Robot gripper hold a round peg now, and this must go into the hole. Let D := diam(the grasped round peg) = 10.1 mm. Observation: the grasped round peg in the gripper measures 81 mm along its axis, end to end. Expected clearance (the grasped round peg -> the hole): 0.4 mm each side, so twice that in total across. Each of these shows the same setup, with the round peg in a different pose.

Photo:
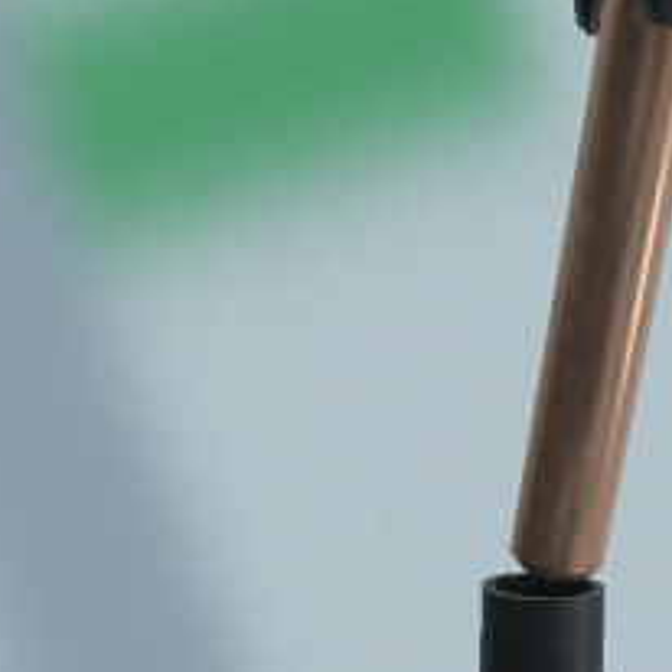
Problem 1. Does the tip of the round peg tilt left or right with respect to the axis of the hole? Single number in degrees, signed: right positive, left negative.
-8
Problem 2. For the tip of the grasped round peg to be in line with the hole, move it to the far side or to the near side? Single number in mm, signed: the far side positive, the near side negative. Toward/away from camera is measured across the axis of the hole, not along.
3
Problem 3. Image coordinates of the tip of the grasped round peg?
(554, 567)
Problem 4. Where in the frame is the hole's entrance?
(543, 585)

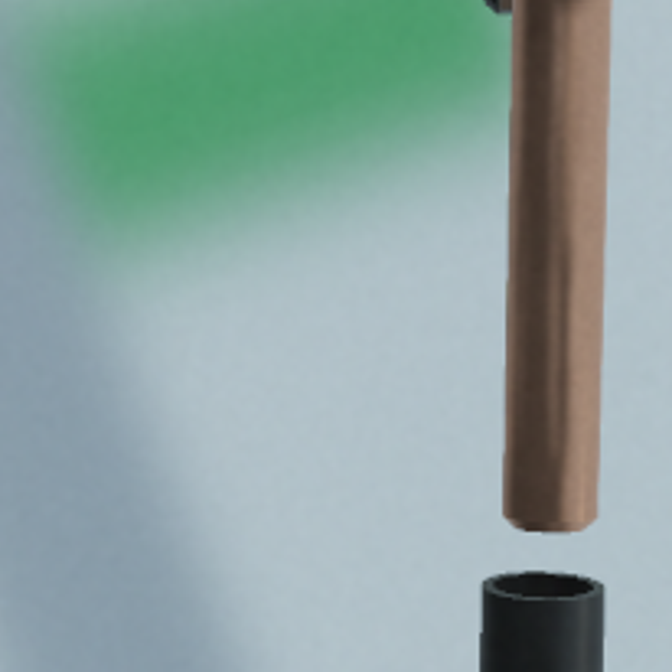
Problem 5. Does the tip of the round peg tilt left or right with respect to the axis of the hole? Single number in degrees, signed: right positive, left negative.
0
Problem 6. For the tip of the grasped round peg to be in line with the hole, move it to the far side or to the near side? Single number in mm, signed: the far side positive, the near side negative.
3
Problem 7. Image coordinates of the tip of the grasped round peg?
(549, 528)
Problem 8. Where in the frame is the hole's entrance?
(543, 585)

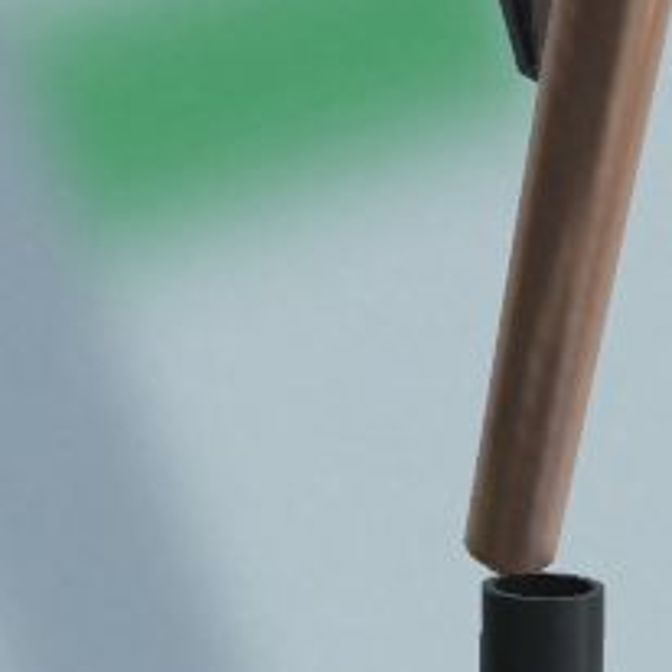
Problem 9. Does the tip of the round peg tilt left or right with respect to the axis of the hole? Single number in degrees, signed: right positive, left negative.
-8
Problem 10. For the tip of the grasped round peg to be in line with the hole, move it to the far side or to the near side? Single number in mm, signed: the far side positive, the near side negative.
1
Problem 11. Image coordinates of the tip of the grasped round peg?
(508, 555)
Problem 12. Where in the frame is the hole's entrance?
(543, 585)

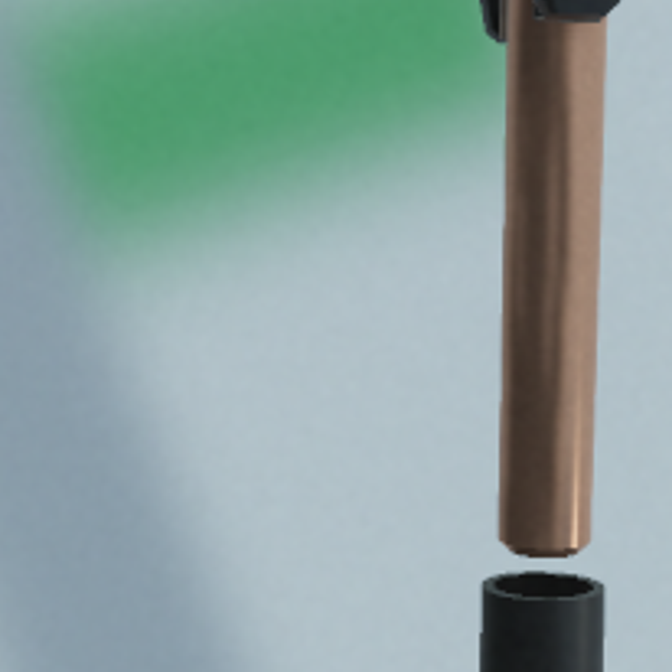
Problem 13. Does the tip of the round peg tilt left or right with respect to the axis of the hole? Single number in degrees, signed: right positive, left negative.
0
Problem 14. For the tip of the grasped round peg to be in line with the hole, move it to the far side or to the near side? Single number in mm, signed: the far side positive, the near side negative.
0
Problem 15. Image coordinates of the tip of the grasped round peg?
(543, 550)
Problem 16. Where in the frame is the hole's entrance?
(543, 585)

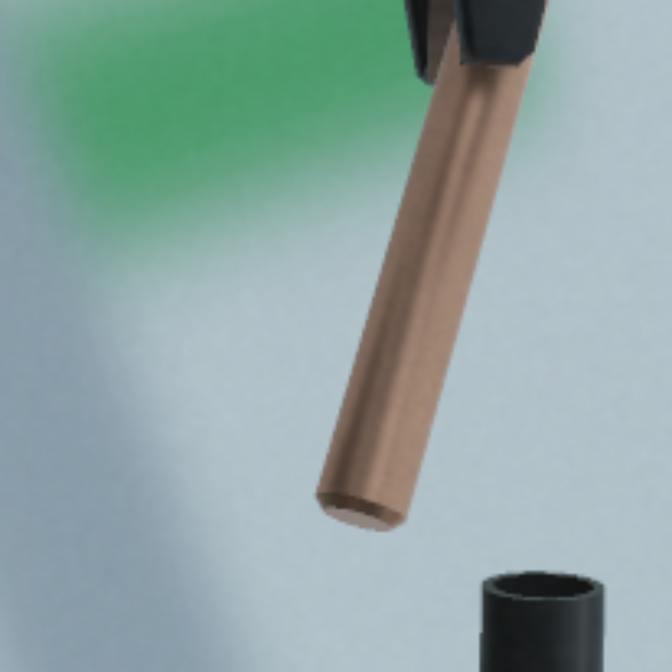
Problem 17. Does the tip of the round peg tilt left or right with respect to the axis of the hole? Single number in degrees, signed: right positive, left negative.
-14
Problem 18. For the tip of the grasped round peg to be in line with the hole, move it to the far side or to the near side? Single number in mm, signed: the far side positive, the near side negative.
5
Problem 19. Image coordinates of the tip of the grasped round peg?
(357, 519)
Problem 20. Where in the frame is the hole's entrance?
(543, 585)

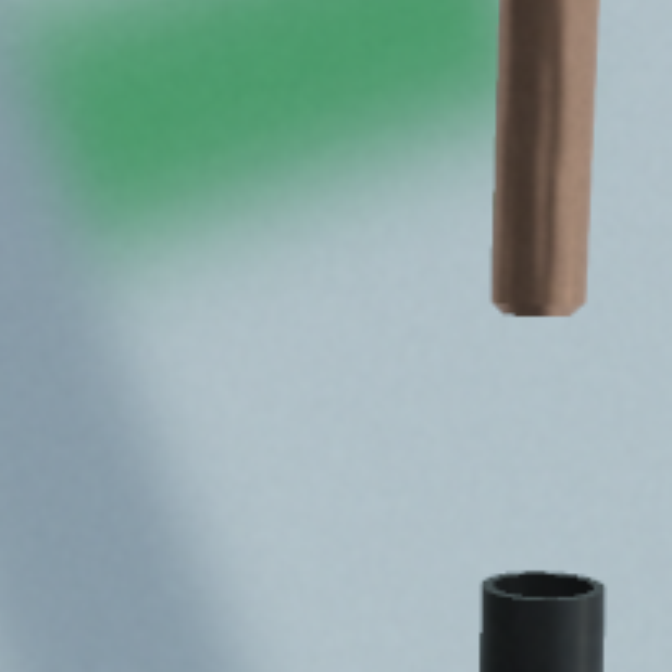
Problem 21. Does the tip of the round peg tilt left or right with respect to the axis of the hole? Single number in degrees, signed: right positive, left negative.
-1
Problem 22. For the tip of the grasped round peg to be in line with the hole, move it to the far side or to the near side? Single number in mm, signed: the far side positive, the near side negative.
-1
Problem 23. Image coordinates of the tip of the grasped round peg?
(537, 313)
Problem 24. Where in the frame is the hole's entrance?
(543, 585)

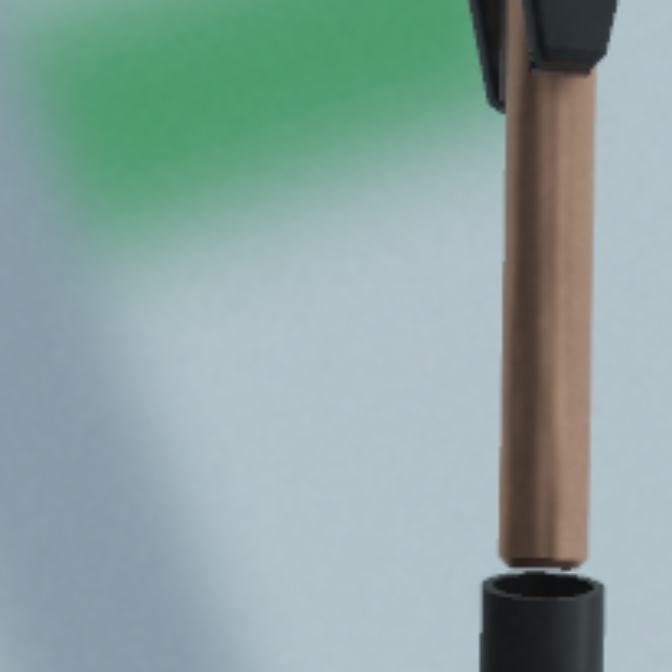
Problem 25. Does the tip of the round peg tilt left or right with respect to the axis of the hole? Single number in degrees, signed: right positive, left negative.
0
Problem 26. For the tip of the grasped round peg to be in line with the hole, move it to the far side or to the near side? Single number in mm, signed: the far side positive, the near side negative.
-4
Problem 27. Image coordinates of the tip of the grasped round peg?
(543, 568)
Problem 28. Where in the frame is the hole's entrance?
(543, 585)

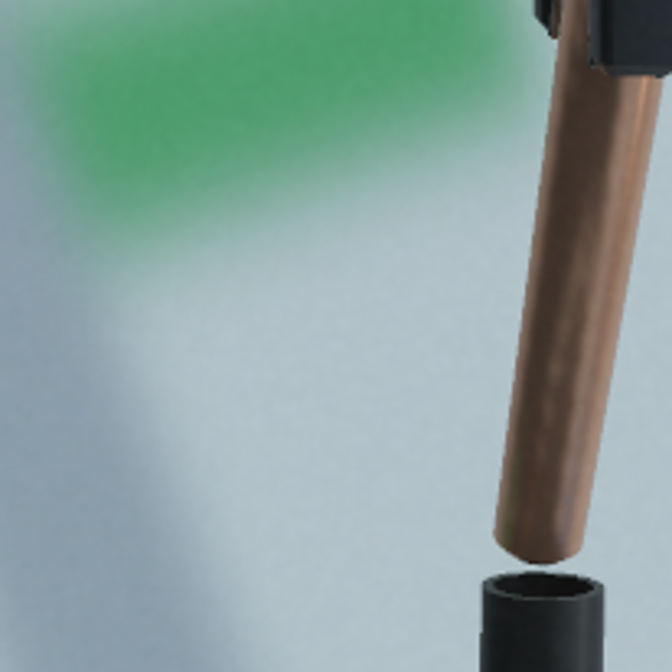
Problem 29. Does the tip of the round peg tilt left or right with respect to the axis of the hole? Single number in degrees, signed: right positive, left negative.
-6
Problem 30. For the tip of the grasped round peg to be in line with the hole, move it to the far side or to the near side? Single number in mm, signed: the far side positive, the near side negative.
-5
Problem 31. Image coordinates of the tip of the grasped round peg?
(536, 546)
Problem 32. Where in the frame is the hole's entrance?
(543, 585)
